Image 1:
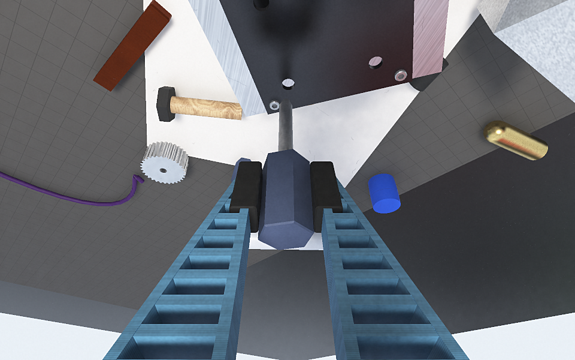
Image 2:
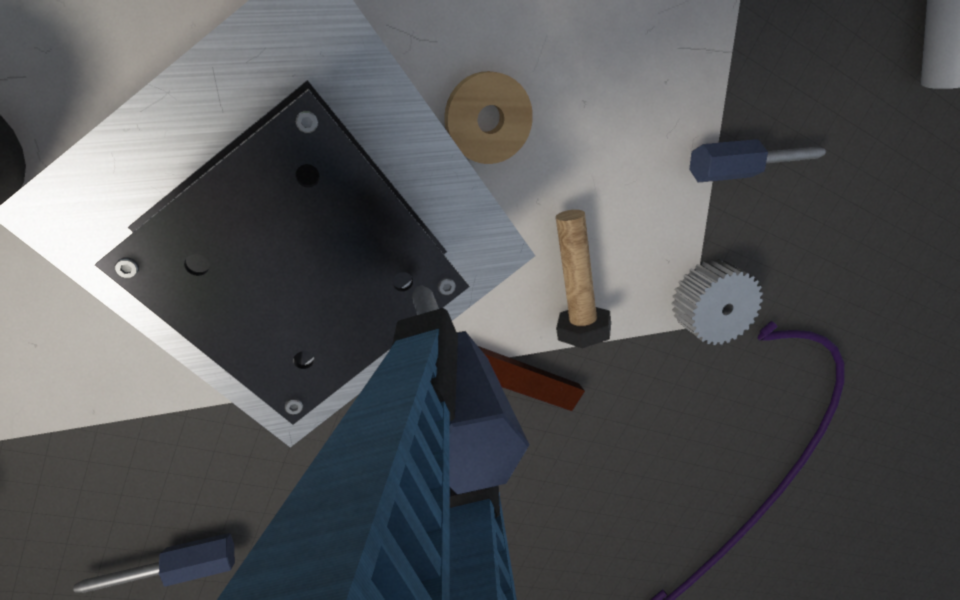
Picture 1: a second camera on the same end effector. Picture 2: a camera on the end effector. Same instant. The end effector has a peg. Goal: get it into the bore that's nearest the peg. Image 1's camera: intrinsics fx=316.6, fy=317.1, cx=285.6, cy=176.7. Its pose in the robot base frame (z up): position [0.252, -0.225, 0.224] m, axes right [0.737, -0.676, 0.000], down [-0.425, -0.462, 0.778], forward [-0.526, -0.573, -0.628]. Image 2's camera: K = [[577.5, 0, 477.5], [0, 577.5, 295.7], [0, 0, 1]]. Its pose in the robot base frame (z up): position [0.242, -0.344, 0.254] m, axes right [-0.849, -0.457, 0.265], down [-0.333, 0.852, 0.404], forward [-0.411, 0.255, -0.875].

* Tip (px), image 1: (285, 101)
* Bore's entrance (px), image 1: (288, 84)
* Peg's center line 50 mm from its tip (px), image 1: (285, 182)
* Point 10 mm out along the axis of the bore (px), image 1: (288, 97)
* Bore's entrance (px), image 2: (402, 282)
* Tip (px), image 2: (420, 291)
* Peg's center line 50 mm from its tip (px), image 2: (455, 386)
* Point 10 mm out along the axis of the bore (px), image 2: (408, 295)
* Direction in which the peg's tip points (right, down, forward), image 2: [-0.24, -0.42, 0.88]
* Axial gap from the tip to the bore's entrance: 8 mm
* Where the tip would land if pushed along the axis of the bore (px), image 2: (415, 280)
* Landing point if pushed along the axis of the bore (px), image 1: (285, 91)
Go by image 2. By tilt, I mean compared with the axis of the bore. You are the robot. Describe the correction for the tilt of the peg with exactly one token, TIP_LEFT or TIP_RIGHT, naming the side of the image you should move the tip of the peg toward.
TIP_LEFT
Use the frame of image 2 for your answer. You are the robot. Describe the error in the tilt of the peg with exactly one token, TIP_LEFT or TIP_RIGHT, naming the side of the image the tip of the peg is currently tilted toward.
TIP_RIGHT
